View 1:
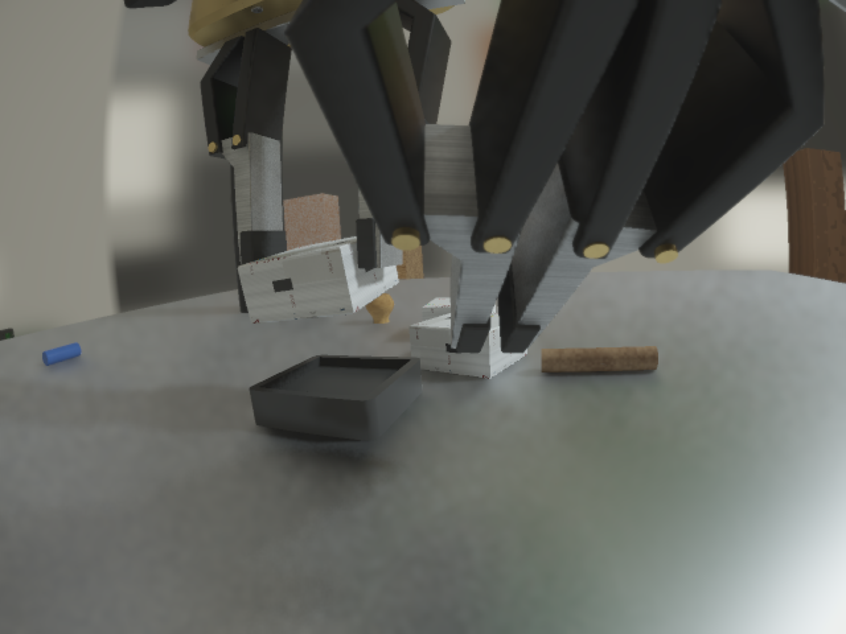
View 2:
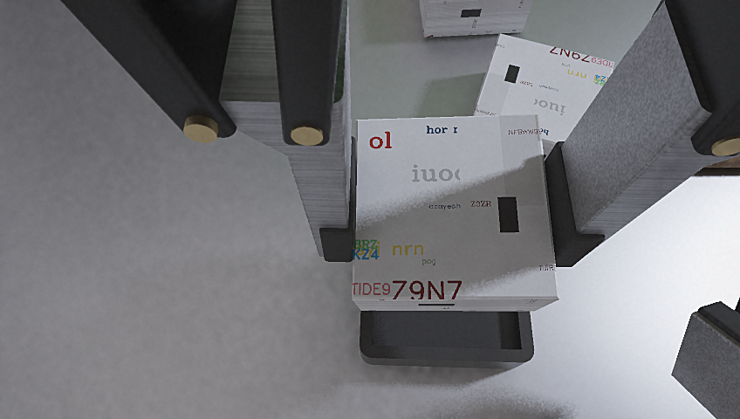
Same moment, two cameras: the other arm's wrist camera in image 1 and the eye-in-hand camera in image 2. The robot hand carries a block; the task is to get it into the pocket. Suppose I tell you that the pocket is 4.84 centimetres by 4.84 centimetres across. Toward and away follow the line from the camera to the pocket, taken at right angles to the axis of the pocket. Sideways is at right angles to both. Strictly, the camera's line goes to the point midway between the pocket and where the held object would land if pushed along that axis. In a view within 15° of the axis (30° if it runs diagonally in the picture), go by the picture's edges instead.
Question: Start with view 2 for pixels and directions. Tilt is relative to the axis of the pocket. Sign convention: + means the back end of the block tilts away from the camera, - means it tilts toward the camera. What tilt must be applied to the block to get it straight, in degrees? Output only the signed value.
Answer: +8.4
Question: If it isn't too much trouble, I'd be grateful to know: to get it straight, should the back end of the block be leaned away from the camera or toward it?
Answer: Away
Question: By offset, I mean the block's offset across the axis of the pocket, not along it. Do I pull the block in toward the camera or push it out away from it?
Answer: Pull it in toward the camera, 2.9 mm.
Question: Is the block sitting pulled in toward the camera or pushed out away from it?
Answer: Pushed out away from the camera, 2.9 mm.
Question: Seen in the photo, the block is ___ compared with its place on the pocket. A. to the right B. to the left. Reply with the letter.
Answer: B
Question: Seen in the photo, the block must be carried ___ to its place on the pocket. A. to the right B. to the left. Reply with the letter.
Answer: A
